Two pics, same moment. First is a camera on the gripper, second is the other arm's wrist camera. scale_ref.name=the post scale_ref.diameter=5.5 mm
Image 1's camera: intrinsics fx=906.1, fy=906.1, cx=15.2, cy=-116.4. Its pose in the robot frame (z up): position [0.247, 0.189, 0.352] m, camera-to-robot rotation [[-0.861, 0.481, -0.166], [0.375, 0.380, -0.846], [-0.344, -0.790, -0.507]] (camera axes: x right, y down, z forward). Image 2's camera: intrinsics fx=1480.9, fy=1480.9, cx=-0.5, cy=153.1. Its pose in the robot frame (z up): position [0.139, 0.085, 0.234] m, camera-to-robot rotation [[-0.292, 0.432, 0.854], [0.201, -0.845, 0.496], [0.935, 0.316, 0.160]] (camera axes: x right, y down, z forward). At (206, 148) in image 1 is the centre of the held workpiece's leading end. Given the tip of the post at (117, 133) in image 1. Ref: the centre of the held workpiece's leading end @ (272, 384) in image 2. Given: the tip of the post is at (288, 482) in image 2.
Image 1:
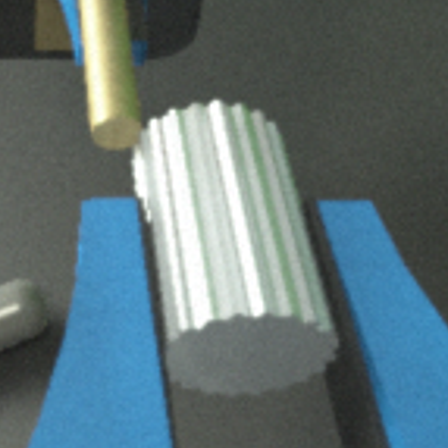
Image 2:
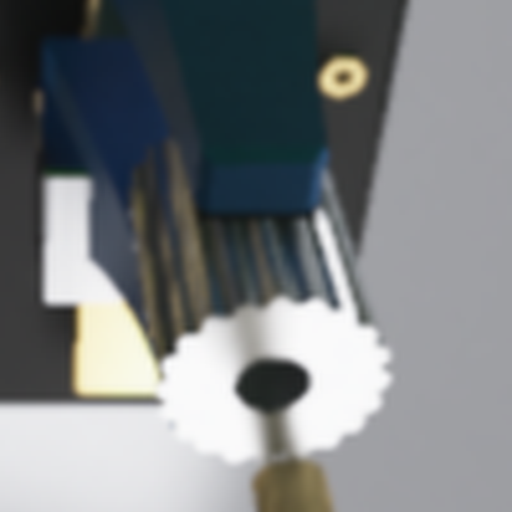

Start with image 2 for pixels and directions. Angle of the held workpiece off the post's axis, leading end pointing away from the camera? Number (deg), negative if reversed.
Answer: 0
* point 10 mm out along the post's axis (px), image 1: (126, 217)
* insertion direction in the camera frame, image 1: [0.00, -0.60, 0.80]
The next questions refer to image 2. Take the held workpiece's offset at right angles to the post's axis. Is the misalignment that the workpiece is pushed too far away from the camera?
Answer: No
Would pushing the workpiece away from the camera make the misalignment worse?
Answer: No
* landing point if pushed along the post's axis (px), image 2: (273, 388)
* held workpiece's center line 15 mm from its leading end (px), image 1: (233, 283)
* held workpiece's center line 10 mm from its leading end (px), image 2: (249, 286)
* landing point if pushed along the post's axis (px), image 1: (205, 146)
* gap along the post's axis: 0.3 mm
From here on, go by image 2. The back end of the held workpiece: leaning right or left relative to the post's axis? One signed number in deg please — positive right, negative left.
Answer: -1
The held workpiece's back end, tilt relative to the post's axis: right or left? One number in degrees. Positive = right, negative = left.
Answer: -1
